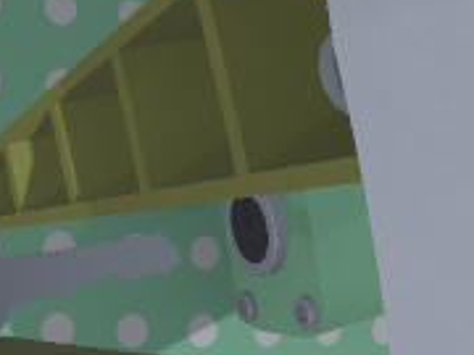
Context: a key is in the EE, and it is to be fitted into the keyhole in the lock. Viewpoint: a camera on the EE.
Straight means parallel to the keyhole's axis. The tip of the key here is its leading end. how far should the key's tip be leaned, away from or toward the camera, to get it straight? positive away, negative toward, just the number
+7.3°

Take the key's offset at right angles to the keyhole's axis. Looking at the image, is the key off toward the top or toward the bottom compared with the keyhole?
It's off toward the bottom of the image.

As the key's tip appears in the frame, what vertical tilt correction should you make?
Tip tilted up

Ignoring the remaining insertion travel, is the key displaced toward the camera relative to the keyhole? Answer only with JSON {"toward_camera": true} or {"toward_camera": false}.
{"toward_camera": true}
